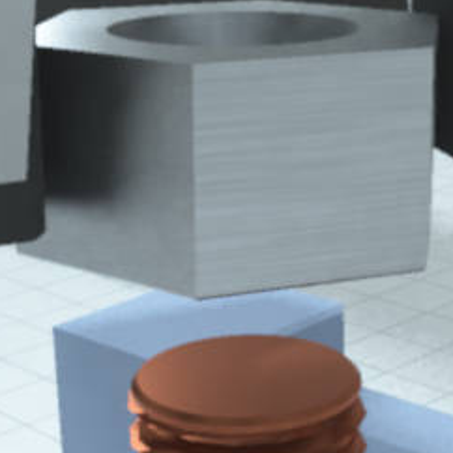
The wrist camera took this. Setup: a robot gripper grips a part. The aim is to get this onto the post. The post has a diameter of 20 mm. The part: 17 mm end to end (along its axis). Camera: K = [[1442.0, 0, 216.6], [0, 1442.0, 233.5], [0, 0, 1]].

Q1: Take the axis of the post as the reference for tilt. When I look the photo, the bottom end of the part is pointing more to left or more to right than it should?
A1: left

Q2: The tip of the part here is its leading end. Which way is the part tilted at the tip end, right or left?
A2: Left

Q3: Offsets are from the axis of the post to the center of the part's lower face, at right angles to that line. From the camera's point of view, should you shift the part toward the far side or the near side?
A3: The near side

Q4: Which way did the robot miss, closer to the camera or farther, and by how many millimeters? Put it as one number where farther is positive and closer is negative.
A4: +3.7 mm

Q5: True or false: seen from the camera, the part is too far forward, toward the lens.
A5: False
